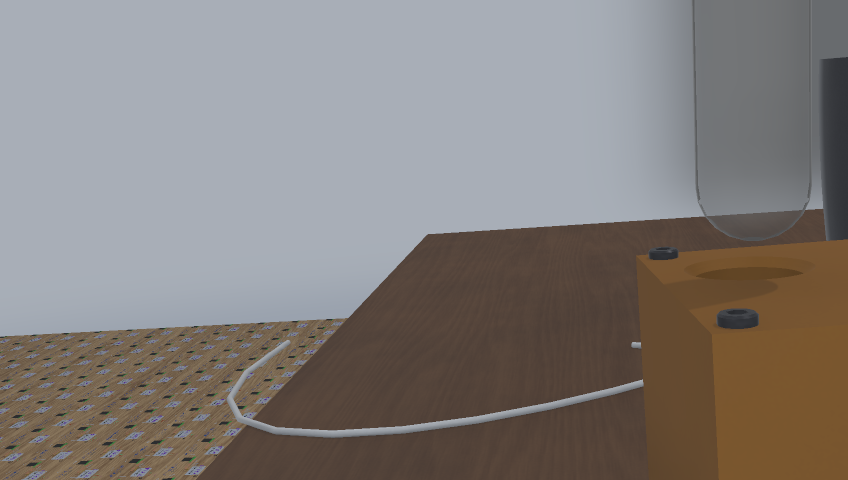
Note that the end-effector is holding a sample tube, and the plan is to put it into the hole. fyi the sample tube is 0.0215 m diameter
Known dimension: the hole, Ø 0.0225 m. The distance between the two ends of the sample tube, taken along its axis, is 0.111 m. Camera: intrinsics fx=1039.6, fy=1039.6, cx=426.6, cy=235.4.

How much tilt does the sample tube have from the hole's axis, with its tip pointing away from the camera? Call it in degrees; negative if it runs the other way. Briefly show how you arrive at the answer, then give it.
If it were straight, the sample tube would be seen about 81° from end-on
It's seen about 79° from end-on
Its rear end leans 81 - 79 = 2° towards the camera, so its tip points away from the camera
So: +2

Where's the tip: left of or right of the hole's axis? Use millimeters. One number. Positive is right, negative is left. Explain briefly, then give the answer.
Tip at (753, 239), hole at (748, 267)
Gap along the axis ≈ 8.6 mm
Pushed straight in, it lands at (755, 282)
Its miss has a component of 6.0 px right
Scale that way ≈ 5.15 px/mm
Offset = 6.0 / 5.15 = 1.2 mm
So: +1.2

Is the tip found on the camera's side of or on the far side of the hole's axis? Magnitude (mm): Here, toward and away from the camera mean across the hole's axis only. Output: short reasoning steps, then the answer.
Tip at (753, 239), hole at (748, 267)
Gap along the axis ≈ 8.6 mm
Pushed straight in, it lands at (755, 282)
Its miss has a component of 14.4 px towards the camera
Scale that way ≈ 0.95 px/mm
Offset = 14.4 / 0.95 = 15.2 mm
So: 15.2 mm to the camera's side

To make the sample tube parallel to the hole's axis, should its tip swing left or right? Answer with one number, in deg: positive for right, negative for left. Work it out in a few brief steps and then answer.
Tip at (753, 239)
30 mm back along its center line: (751, 83)
If it were straight, that would be at (746, 84)
The difference has a component of 4.8 px right
At about 5.51 px/mm, that's 4.8 / 5.51 = 0.9 mm
Its rear end leans asin(0.9 / 30) = 2° that way, so its tip points left
So: +2

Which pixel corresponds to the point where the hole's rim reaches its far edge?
(748, 258)

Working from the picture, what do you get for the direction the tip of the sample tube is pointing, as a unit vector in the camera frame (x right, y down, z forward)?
[0.07, 0.98, 0.18]

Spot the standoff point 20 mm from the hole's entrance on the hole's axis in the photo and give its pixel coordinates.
(744, 173)
